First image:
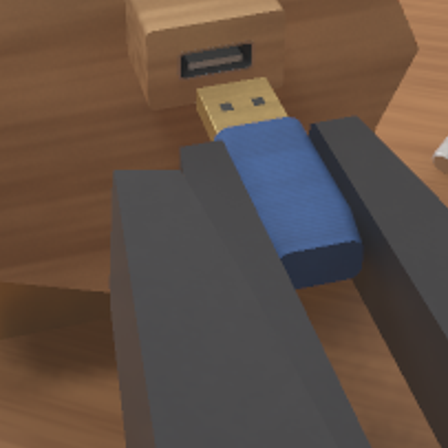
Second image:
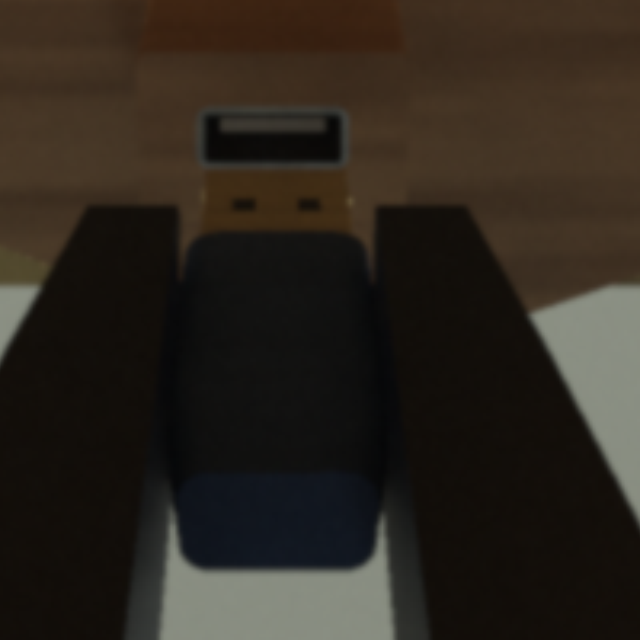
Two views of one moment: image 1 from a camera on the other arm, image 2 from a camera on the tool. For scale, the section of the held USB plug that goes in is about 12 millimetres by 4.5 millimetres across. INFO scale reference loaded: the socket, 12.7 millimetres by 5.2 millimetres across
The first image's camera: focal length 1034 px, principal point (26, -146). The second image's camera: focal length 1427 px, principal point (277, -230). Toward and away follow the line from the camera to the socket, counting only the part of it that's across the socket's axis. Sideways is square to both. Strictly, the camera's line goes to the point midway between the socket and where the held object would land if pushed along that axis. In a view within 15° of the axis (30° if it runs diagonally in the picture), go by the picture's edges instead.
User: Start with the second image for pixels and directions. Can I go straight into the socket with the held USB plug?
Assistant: Yes. It's lined up and straight, so slide it straight in.
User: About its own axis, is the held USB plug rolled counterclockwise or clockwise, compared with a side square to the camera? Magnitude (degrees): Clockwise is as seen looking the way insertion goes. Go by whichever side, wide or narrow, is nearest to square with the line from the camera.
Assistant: 0.2 deg clockwise
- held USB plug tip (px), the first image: (230, 92)
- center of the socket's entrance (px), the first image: (216, 60)
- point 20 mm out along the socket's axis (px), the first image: (257, 139)
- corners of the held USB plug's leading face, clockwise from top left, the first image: (195, 87), (265, 75), (265, 97), (196, 109)
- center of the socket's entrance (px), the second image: (272, 138)
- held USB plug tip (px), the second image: (276, 189)
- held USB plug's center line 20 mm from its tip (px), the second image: (276, 343)
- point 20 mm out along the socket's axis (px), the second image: (271, 271)
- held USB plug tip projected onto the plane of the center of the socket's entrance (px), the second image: (276, 138)
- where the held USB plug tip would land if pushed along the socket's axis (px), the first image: (214, 61)
